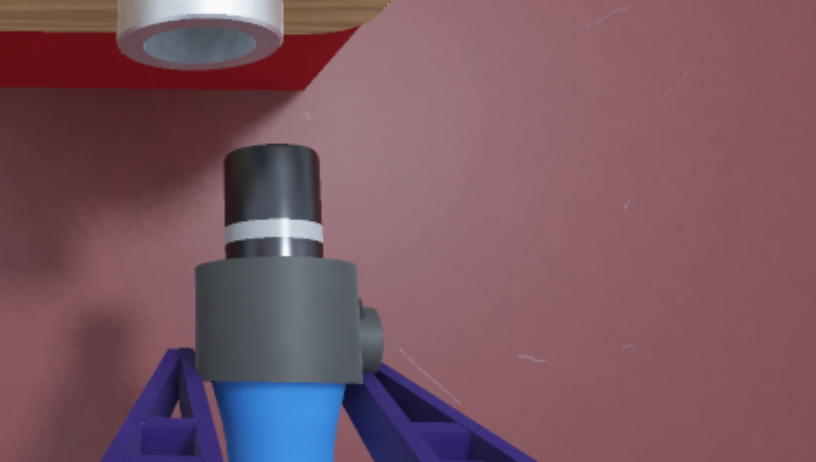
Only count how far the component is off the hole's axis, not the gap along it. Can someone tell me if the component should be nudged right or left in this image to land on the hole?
It should be nudged left.
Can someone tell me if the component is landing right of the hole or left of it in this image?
It's landing right of it.
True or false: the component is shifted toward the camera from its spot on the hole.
False
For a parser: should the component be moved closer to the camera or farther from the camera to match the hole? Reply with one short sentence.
It should be moved closer to the camera.
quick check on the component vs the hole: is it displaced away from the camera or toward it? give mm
away from the camera, 15.8 mm
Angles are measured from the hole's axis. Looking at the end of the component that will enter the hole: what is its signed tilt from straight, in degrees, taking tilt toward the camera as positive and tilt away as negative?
-5°
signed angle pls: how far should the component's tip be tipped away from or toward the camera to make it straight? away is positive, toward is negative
-5°
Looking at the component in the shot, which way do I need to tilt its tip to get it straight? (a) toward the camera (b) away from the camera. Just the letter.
a
